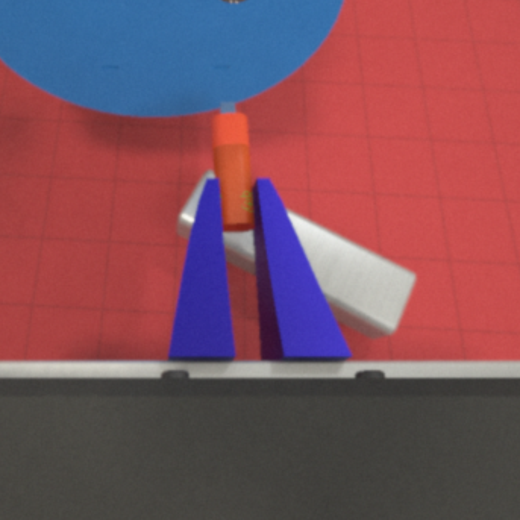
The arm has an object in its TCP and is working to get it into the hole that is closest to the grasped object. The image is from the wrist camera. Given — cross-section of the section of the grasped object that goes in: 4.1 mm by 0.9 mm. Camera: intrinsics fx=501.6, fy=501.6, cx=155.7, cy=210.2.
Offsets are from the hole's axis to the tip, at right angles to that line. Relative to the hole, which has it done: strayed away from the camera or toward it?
away

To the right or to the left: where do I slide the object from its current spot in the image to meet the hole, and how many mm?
To the left, 1 mm

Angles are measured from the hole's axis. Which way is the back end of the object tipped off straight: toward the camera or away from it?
The back end is tipped away from the camera.

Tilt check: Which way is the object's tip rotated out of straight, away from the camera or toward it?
The tip is rotated 3° toward the camera.

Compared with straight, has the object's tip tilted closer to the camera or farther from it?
Closer to the camera.
